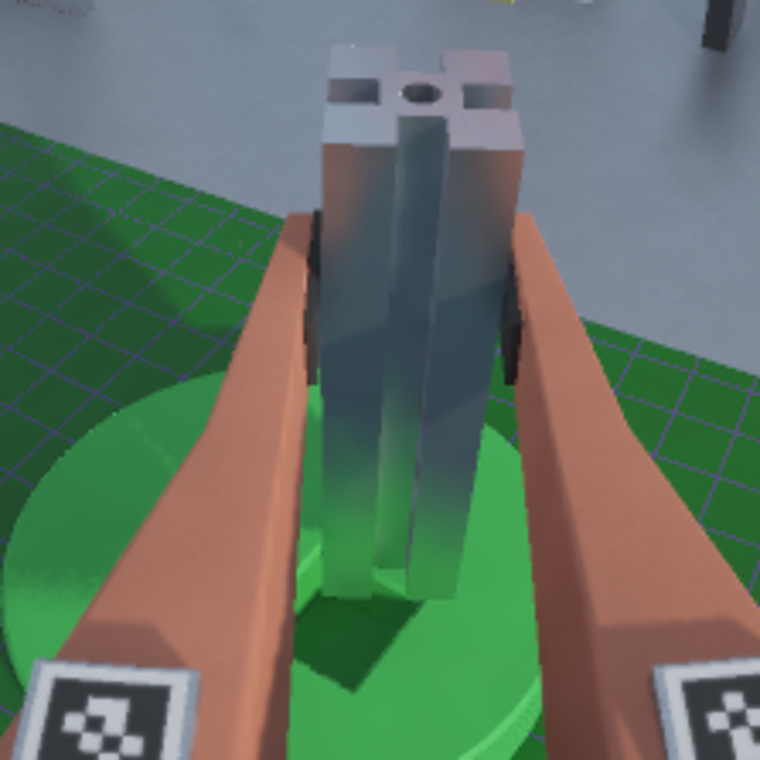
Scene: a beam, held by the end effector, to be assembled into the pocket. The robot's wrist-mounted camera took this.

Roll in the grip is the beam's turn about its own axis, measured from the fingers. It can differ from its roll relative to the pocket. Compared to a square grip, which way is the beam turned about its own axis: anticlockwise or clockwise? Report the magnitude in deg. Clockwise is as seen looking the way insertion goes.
0°
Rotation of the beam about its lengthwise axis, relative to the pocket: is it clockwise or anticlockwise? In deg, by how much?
32° anticlockwise
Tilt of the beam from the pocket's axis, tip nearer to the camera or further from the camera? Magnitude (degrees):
3° further
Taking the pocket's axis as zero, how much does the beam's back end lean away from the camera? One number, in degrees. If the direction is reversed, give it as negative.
-3
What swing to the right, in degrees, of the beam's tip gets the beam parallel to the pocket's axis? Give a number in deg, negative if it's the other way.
2
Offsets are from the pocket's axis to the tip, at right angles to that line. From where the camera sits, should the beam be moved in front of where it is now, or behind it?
in front
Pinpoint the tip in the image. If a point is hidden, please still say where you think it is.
x=389, y=545
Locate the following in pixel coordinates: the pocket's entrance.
x=335, y=615
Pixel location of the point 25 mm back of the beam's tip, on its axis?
x=393, y=481
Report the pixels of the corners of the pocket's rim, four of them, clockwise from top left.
x=320, y=548, x=420, y=600, x=352, y=687, x=249, y=628
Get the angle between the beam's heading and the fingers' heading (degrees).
87
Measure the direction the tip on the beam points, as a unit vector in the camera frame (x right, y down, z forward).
[-0.04, 0.79, 0.61]
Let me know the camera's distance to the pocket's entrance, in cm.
27.1 cm
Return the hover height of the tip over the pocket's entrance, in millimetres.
21.2
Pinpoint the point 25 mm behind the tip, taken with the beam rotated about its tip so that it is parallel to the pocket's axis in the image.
x=389, y=476
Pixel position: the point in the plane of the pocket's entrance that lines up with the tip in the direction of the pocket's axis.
x=388, y=596
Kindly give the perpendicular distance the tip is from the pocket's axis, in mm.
14.4
